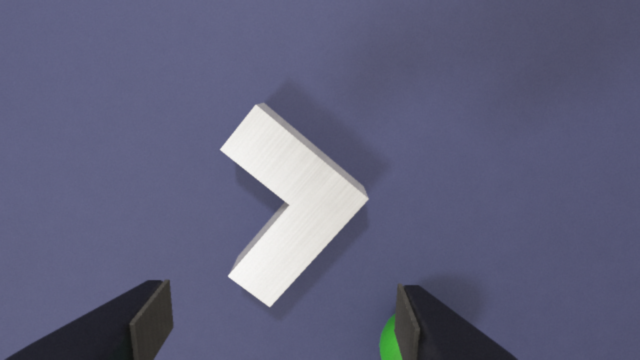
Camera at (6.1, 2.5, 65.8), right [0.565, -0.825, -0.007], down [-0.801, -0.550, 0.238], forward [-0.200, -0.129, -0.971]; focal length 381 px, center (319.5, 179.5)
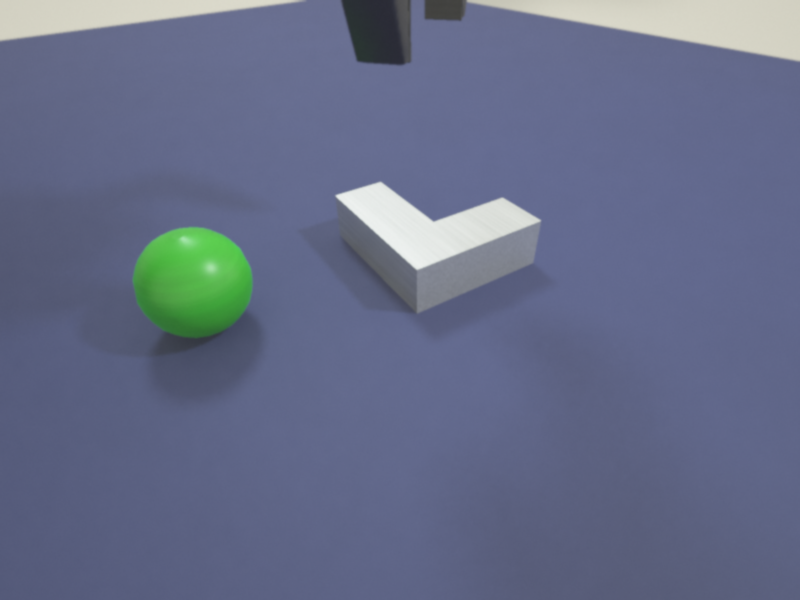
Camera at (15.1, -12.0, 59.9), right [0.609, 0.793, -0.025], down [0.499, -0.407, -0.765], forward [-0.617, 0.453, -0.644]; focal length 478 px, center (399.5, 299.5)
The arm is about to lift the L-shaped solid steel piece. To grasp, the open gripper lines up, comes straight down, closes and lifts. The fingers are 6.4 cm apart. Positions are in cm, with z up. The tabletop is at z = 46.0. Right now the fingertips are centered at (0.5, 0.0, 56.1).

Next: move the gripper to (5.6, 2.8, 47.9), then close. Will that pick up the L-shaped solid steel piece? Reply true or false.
false

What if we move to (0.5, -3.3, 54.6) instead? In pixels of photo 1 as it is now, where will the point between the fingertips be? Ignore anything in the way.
(370, 330)

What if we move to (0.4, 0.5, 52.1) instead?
(282, 243)

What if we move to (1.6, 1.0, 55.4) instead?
(278, 248)

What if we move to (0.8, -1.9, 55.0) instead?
(342, 310)
